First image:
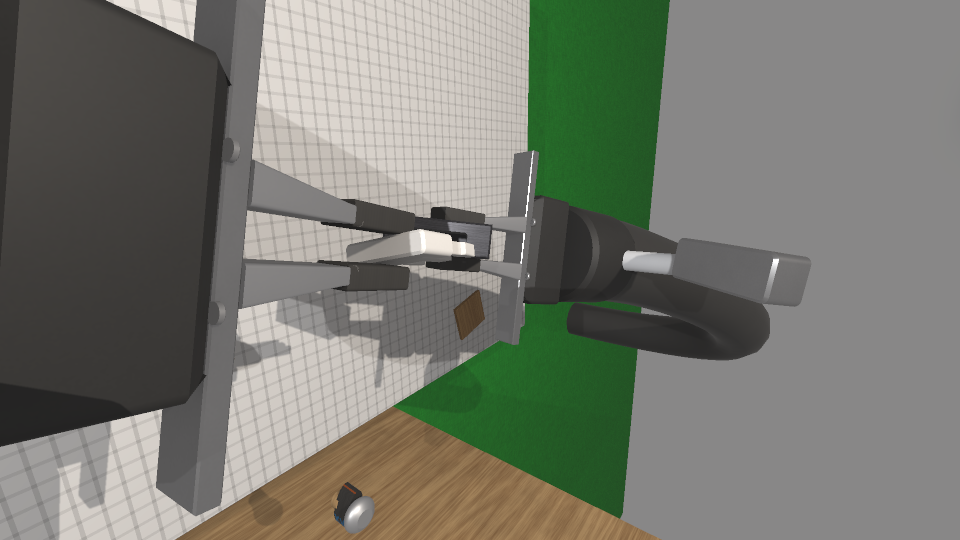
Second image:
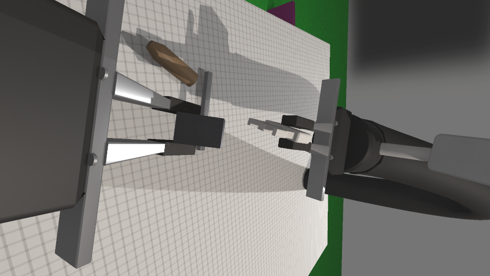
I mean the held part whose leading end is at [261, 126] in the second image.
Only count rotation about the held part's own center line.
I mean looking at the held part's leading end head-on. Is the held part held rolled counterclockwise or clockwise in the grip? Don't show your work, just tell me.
clockwise
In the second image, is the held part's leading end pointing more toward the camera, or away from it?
toward
